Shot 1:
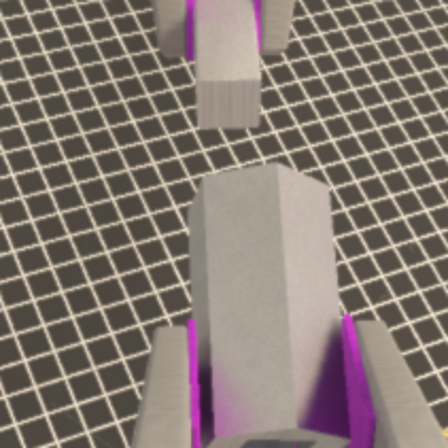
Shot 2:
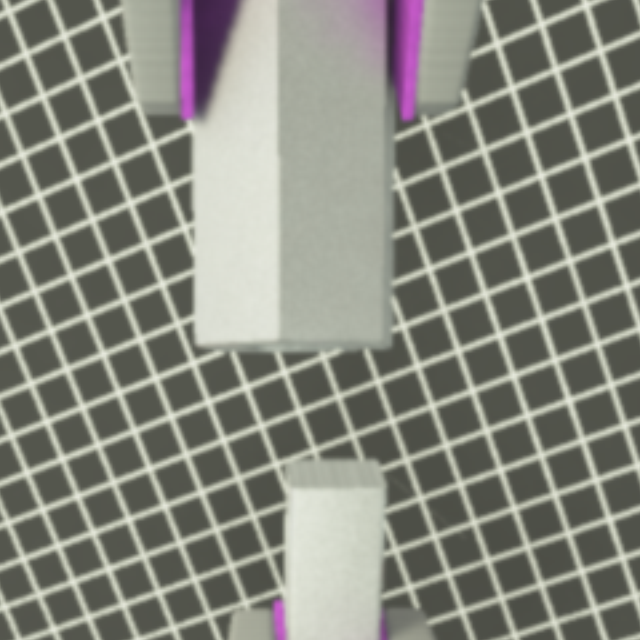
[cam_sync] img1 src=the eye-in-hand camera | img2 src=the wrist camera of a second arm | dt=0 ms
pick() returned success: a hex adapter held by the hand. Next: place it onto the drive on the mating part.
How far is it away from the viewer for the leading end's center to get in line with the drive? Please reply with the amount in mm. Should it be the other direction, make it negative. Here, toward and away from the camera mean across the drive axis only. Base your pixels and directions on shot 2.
-8.1
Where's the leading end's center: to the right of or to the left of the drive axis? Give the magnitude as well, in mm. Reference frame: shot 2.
Left, 4.3 mm
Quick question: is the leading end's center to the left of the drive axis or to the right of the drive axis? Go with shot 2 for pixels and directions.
Left
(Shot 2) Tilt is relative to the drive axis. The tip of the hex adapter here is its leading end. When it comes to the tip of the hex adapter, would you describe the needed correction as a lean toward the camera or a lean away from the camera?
Away
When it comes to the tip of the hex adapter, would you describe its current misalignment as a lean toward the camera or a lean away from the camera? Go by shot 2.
Toward
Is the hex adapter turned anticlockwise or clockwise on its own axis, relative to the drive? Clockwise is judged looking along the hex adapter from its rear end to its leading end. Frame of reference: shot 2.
Clockwise
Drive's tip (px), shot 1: (228, 104)
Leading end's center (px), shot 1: (256, 196)
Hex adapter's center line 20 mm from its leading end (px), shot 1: (265, 321)
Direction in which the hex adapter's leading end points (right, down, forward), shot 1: [-0.04, -0.93, 0.36]
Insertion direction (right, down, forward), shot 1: [-0.04, -0.80, 0.60]
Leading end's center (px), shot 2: (296, 347)
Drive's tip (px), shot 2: (335, 473)
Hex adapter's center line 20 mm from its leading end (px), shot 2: (296, 147)
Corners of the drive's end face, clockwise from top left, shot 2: (286, 460), (377, 459), (387, 488), (290, 488)
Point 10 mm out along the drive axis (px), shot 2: (338, 376)
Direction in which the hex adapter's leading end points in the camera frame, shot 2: [0.01, 0.99, 0.14]
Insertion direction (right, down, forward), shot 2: [0.00, 0.92, 0.40]
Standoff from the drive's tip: 11.0 mm
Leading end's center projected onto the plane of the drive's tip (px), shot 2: (294, 449)
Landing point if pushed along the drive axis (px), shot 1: (252, 145)
